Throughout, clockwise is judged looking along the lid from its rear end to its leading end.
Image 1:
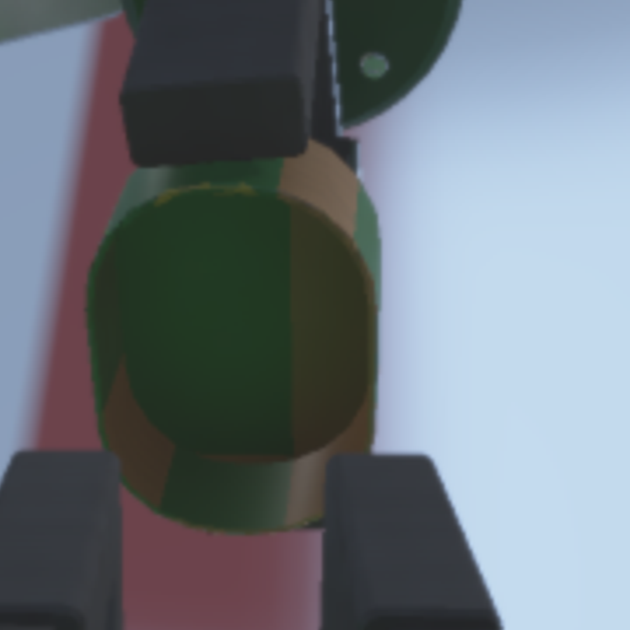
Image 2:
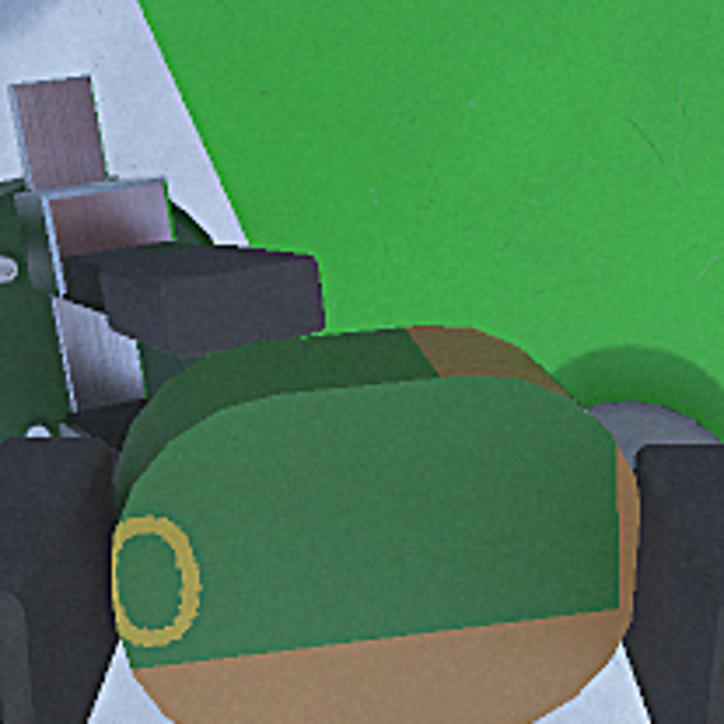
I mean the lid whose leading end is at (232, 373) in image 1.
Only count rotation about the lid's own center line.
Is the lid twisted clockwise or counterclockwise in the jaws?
Counterclockwise
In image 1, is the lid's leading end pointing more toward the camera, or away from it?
Toward
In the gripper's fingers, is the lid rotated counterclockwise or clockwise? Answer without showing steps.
Counterclockwise
